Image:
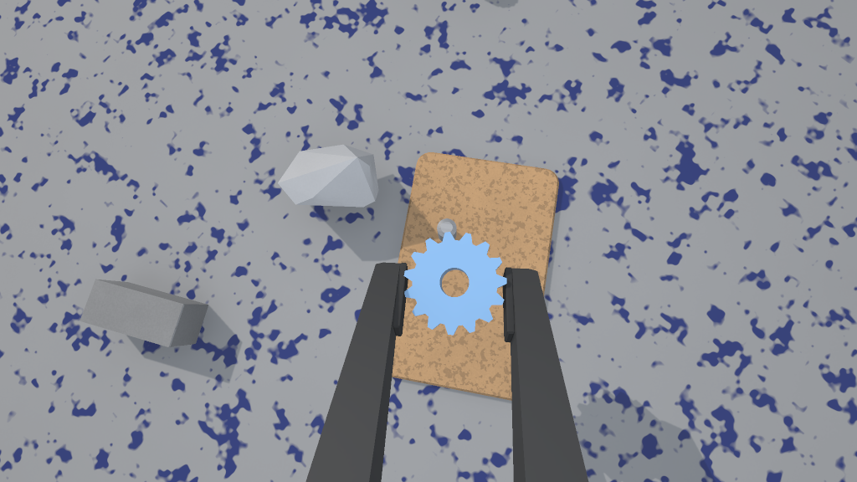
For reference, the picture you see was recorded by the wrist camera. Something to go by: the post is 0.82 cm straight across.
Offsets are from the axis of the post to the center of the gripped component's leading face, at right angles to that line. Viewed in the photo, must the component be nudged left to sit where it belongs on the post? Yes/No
Yes

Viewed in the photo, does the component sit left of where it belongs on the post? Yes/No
No

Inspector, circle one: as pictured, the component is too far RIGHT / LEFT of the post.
Right

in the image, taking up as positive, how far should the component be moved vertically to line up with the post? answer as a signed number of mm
+25.6 mm

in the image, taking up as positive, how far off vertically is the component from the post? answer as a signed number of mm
-25.6 mm

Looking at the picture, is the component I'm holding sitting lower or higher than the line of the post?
lower
